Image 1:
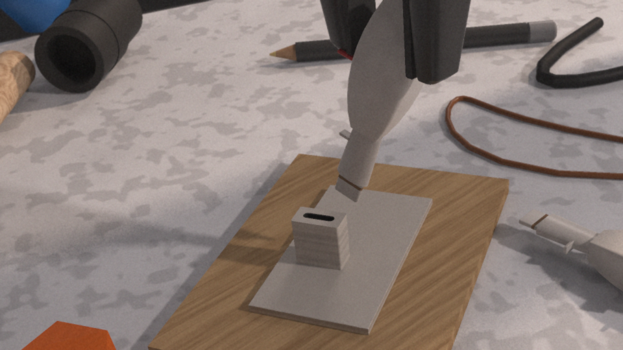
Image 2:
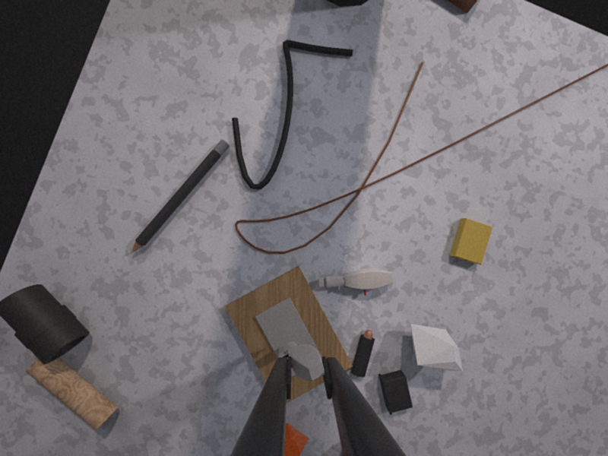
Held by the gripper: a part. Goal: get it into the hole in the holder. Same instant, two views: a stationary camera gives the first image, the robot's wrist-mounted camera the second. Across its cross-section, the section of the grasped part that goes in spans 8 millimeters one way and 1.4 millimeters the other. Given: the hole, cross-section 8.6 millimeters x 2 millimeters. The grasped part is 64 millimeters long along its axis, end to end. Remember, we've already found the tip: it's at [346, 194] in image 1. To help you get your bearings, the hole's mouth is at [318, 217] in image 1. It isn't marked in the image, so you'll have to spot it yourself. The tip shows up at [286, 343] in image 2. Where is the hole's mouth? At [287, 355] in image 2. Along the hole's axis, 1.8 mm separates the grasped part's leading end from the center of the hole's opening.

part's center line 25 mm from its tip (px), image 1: [371, 122]
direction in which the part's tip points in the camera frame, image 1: [-0.23, 0.76, 0.60]
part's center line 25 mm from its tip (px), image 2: [296, 352]
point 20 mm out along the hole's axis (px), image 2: [286, 369]
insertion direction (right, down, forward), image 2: [-0.04, 0.00, 1.00]
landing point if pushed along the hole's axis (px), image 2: [287, 342]
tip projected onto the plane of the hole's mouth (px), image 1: [346, 200]
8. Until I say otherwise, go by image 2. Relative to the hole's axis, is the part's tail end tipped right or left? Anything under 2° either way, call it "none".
right
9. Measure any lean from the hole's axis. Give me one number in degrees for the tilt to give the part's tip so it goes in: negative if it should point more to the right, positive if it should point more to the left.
-16°
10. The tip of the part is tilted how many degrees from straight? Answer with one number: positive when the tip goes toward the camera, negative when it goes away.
-12°
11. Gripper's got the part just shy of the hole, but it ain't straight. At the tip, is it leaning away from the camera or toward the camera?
Away
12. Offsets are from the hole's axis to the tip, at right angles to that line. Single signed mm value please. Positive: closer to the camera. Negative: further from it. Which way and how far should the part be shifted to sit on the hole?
-10.7
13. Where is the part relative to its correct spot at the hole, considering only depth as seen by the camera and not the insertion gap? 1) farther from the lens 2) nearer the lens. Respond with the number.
2
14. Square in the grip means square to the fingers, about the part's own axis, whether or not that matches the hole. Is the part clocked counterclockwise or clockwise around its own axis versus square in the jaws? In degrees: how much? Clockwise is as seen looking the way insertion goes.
17° counterclockwise
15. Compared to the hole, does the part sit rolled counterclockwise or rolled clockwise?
clockwise
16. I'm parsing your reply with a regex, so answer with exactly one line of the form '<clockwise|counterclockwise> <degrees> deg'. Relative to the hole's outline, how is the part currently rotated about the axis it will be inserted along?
clockwise 14 deg
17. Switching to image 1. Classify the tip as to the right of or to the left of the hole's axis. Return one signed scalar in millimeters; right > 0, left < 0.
8.2
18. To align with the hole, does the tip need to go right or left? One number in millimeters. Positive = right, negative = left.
-8.2
